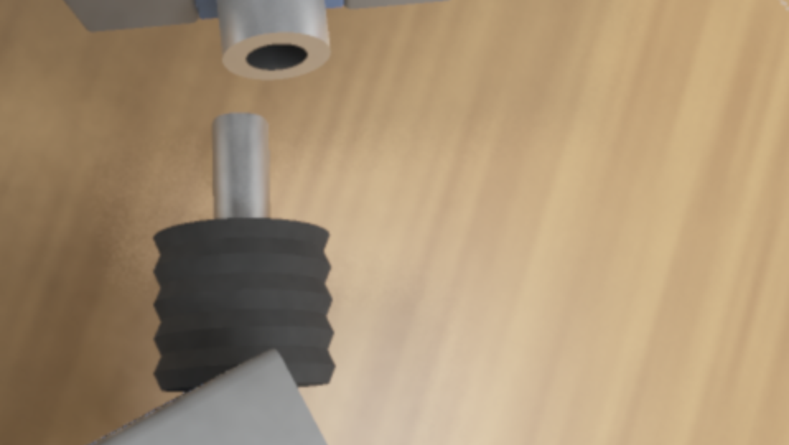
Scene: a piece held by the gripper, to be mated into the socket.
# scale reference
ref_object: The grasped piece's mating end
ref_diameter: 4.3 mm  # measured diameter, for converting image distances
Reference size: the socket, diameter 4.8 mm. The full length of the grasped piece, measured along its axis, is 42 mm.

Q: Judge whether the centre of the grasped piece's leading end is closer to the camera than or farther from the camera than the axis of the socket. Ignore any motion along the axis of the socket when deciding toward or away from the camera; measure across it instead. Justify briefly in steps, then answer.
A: Tip at (239, 122), socket at (276, 57)
Gap along the axis ≈ 4.5 mm
Pushed straight in, it lands at (234, 66)
Its miss has a component of 5.8 px farther from the camera
Scale that way ≈ 5.56 px/mm
Offset = 5.8 / 5.56 = 1.0 mm
So: farther
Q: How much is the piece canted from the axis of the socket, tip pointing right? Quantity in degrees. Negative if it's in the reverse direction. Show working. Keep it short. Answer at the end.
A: Tip at (239, 122)
10 mm back along its center line: (243, 250)
If it were straight, that would be at (252, 249)
The difference has a component of 9.6 px left
At about 13.61 px/mm, that's 9.6 / 13.61 = 0.7 mm
Its back end leans asin(0.7 / 10) = 4° that way, so its tip points right
So: 4
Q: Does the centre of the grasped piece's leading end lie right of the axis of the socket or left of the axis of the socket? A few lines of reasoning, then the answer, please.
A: Tip at (239, 122), socket at (276, 57)
Gap along the axis ≈ 4.5 mm
Pushed straight in, it lands at (234, 66)
Its miss has a component of 43.3 px left
Scale that way ≈ 13.09 px/mm
Offset = 43.3 / 13.09 = 3.3 mm
So: left
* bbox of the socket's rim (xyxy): [245, 43, 307, 70]
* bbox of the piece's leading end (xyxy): [211, 112, 267, 131]
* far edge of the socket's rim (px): (277, 70)
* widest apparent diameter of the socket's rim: 62 px
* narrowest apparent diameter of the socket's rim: 27 px
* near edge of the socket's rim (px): (276, 43)
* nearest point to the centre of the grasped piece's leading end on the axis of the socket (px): (283, 113)
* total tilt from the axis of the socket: 4°
